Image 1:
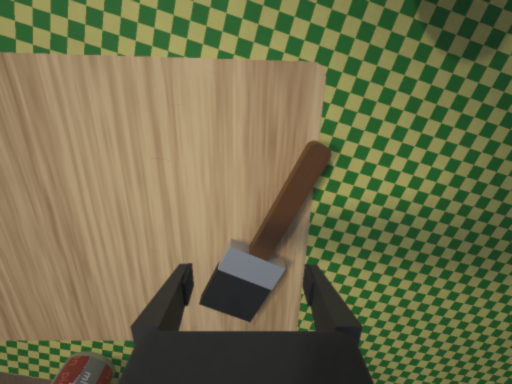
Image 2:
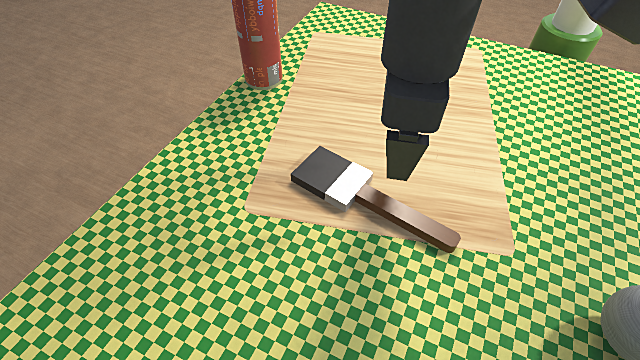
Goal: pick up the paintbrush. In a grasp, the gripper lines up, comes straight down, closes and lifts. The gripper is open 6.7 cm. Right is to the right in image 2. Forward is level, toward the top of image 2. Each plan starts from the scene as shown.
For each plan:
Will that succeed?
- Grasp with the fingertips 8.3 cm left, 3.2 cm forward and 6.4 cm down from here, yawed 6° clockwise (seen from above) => Yes
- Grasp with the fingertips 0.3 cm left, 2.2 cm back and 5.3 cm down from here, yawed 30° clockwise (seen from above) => No
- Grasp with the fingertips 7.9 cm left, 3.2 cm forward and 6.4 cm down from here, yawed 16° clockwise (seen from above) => Yes
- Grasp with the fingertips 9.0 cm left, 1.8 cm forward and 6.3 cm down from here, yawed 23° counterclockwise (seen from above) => No
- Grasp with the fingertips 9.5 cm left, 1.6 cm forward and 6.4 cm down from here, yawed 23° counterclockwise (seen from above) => No
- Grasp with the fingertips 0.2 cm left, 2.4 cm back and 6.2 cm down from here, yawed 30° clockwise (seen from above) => Yes
